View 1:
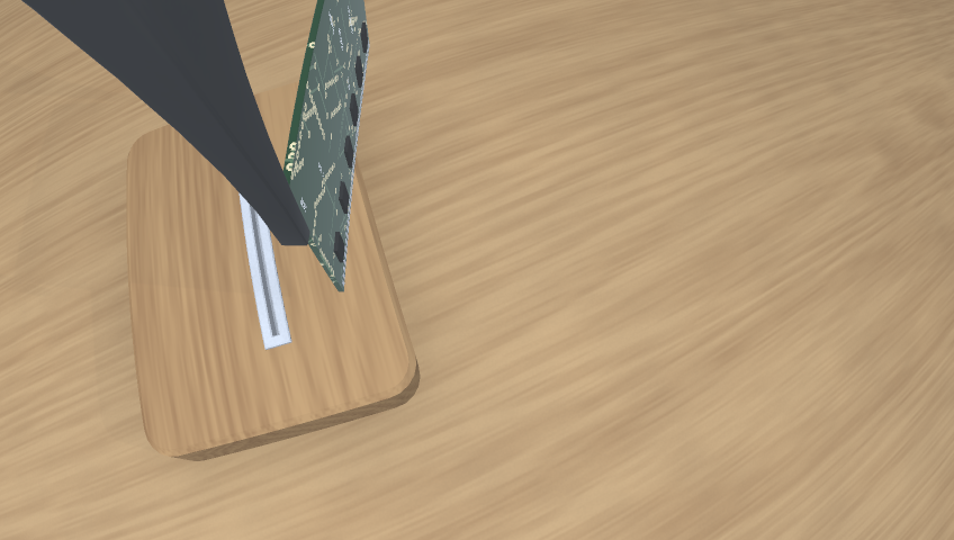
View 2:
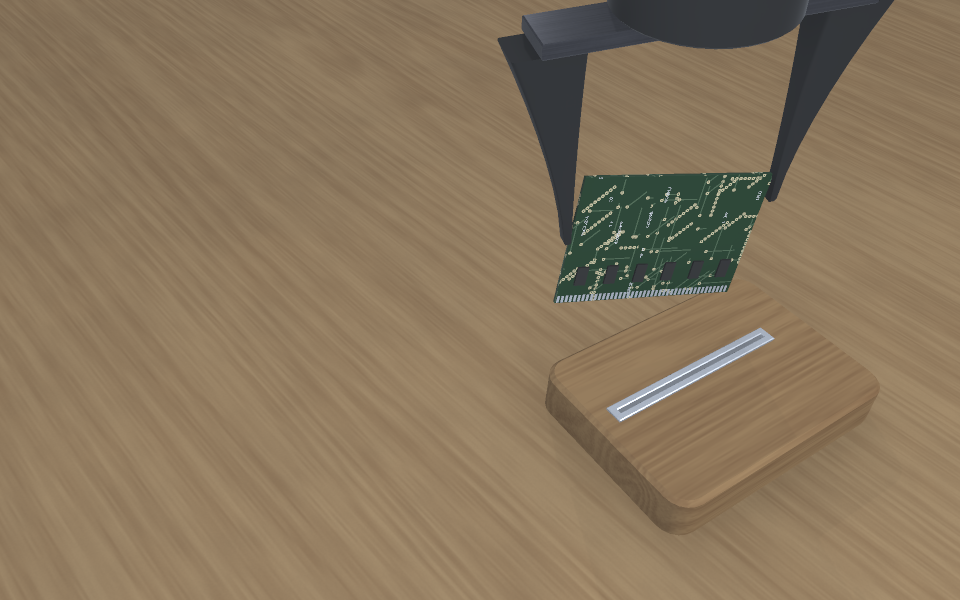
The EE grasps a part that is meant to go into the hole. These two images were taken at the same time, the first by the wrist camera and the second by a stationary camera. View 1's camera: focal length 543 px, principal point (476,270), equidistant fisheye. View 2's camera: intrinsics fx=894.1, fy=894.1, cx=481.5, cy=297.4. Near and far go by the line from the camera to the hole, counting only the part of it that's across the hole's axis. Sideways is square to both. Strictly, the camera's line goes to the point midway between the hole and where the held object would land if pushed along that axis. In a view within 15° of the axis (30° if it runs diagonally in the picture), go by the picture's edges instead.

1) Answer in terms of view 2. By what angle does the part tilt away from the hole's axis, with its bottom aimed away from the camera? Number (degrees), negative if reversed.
-5.4
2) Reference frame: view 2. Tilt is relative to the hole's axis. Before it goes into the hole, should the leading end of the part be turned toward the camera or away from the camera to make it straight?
away
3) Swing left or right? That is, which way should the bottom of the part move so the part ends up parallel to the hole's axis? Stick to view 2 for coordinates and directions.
Right
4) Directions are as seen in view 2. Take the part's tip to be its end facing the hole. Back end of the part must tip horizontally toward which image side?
Left
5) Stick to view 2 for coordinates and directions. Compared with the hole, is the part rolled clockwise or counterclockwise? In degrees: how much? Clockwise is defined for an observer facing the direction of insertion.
Clockwise, 18.6 degrees
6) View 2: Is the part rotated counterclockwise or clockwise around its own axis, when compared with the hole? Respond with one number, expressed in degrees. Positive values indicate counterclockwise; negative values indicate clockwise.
-18.6
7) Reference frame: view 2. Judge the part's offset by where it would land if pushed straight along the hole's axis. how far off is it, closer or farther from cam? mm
farther, 22.5 mm
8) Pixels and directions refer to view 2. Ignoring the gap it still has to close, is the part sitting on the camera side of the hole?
No
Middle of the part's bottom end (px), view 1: (353,153)
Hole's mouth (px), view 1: (253,212)
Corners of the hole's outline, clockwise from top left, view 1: (239,120), (244,118), (277,328), (271,330)
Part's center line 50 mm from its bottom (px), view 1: (327,48)
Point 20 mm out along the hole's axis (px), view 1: (233,179)
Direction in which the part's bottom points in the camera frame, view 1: [-0.08, 0.29, 0.95]
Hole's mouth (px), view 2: (694,370)
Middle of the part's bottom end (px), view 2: (642,296)
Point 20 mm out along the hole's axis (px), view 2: (704,337)
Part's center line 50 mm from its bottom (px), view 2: (673,202)
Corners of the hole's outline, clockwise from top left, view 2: (620,407), (758,334), (762,337), (624,410)
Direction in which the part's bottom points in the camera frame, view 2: [-0.15, 0.79, 0.60]
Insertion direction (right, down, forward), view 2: [-0.06, 0.75, 0.66]
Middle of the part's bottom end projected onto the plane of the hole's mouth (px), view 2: (637,320)
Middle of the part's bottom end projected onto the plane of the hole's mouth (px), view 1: (360,179)
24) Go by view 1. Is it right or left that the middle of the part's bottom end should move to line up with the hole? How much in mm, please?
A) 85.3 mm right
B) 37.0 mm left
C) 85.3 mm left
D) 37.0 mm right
B
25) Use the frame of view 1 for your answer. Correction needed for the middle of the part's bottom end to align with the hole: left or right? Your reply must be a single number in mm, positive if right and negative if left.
-37.0
